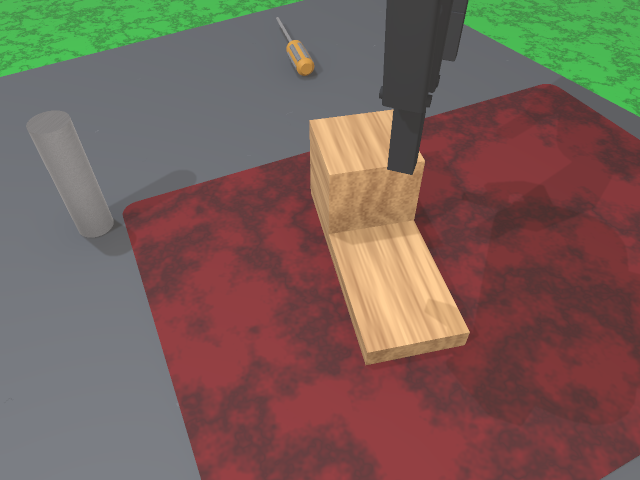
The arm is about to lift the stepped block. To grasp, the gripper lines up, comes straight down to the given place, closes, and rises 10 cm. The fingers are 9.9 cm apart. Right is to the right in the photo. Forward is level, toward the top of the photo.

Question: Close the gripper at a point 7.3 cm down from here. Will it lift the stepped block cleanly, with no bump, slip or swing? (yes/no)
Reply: no
